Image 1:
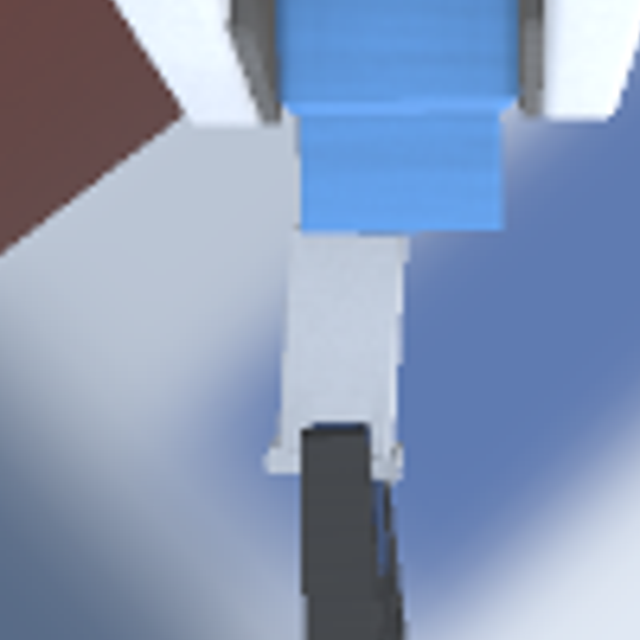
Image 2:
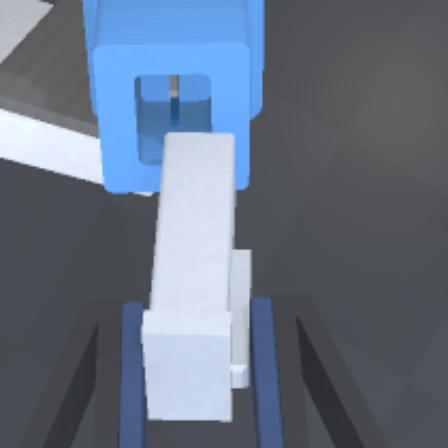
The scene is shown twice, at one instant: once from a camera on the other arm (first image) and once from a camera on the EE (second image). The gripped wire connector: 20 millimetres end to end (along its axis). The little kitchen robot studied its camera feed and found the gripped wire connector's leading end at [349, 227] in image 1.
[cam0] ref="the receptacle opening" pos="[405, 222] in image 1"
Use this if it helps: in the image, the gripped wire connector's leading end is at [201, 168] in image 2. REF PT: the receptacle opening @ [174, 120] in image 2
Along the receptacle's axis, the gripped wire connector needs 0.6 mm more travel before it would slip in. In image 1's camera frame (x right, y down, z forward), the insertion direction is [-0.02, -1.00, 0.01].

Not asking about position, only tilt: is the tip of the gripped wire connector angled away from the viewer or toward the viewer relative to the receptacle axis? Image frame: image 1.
away

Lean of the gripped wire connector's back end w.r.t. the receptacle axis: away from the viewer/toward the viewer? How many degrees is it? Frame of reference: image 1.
toward, 3°

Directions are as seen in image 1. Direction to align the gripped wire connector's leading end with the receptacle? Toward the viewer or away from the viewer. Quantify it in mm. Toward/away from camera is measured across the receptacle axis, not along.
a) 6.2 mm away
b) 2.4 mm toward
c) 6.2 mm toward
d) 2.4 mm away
b

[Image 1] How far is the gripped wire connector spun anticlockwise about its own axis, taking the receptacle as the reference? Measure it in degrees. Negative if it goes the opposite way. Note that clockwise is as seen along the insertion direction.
0

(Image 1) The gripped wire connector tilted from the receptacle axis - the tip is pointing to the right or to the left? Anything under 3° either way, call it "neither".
right

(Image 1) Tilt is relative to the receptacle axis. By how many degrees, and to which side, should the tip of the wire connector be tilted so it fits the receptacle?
5° to the left
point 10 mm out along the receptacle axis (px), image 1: [408, 346]
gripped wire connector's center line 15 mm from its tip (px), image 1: [338, 411]
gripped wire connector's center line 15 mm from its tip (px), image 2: [191, 322]
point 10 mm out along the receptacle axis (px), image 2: [172, 210]
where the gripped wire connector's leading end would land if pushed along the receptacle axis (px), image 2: [200, 163]
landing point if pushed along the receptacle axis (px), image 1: [349, 220]

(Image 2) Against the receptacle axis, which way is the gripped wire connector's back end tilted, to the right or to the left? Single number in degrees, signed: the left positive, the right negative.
3
